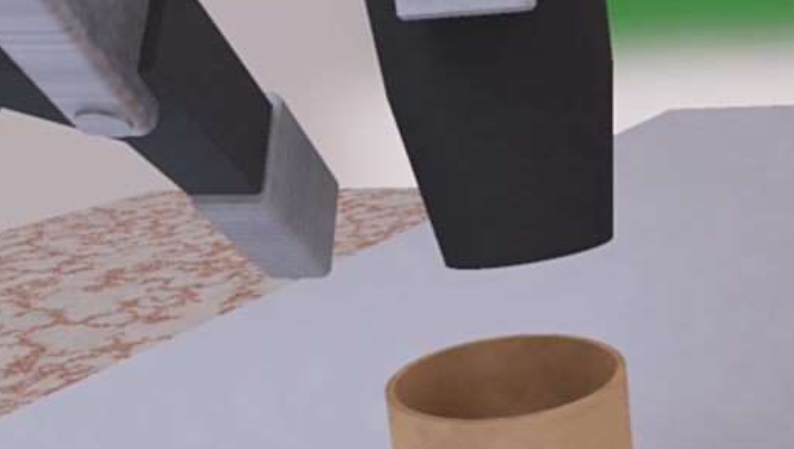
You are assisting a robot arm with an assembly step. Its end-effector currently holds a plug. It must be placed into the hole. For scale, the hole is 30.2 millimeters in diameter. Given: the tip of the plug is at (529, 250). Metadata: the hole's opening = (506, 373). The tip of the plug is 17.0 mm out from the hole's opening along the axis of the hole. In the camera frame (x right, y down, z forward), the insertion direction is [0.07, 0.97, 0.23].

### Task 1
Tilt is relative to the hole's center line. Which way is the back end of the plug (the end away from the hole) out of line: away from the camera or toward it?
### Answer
Away from the camera
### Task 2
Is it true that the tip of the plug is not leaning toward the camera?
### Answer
No
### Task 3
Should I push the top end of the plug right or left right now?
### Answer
Right
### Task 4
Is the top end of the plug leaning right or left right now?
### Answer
Left
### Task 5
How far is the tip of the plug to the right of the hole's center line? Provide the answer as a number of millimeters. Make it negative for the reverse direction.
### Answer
4.7
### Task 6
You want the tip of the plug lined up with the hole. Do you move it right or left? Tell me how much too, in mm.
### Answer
4.7 mm left
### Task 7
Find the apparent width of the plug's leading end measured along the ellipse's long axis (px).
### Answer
170
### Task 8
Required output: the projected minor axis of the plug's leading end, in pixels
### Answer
25
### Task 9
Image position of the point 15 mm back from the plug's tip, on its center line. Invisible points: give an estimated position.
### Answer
(510, 137)
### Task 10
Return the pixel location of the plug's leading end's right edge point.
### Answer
(612, 235)
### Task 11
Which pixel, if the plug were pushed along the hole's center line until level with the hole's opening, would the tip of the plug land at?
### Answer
(541, 370)
